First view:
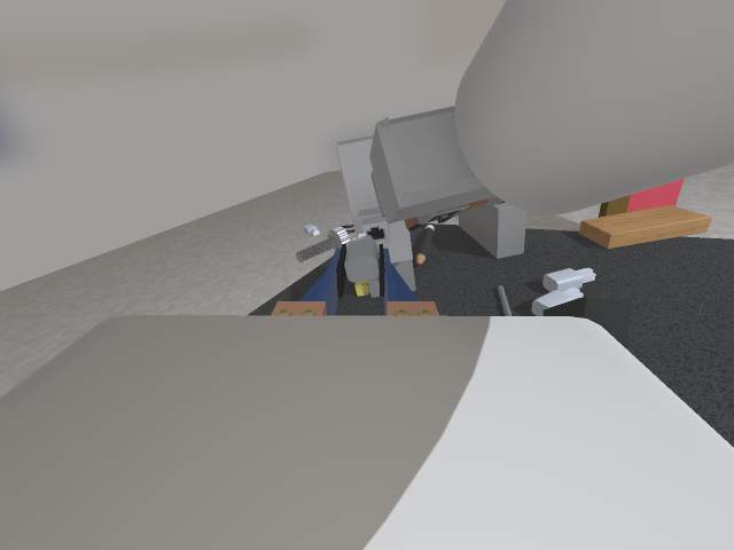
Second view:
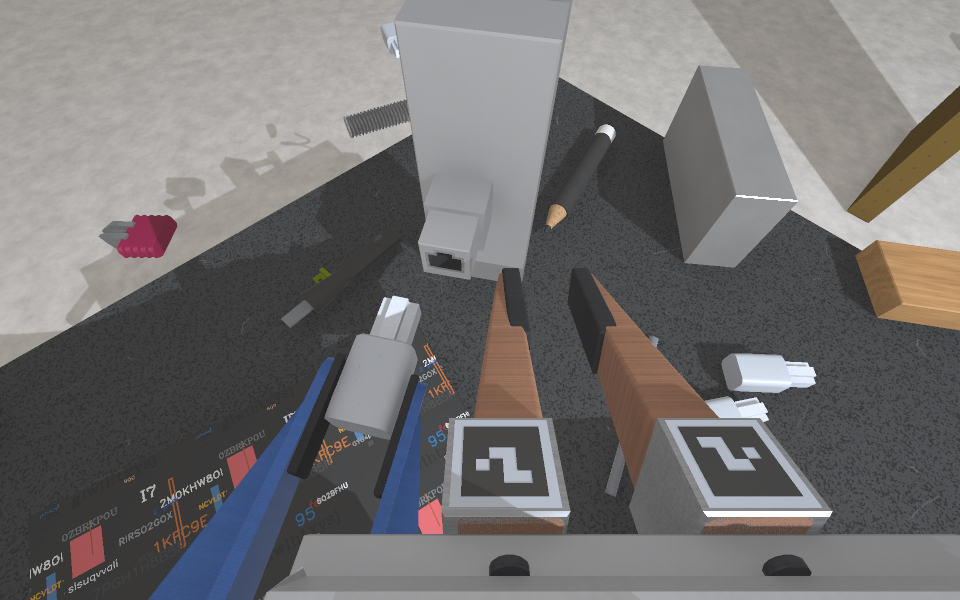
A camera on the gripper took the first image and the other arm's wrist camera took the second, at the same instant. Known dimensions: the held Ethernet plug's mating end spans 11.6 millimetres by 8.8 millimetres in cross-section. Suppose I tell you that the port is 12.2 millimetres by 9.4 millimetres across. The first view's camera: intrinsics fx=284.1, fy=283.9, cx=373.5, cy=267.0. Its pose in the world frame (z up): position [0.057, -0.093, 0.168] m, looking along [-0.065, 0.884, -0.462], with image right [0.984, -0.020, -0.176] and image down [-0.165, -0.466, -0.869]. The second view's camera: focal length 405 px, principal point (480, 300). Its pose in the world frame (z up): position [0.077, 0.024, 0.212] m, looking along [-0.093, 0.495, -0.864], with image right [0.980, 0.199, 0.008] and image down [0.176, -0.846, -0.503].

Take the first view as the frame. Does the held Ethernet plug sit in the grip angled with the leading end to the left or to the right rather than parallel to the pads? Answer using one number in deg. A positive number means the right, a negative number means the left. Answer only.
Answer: 0
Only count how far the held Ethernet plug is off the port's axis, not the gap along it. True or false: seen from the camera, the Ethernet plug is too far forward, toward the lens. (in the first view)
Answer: True
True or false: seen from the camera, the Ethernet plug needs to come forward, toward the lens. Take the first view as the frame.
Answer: False
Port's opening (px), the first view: (375, 234)
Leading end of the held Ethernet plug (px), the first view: (363, 241)
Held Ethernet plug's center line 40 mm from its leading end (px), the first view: (362, 269)
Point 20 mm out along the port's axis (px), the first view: (376, 245)
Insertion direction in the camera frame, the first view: [-0.02, -0.47, 0.88]
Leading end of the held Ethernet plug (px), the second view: (403, 305)
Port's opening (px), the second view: (445, 262)
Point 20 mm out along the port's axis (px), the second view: (430, 309)
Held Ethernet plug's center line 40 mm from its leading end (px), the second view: (359, 428)
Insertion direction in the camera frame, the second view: [0.20, -0.85, 0.49]
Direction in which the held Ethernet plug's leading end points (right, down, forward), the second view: [0.21, -0.84, 0.49]
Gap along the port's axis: 23.3 mm
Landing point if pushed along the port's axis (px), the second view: (422, 248)
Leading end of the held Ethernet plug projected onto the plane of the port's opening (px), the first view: (364, 228)
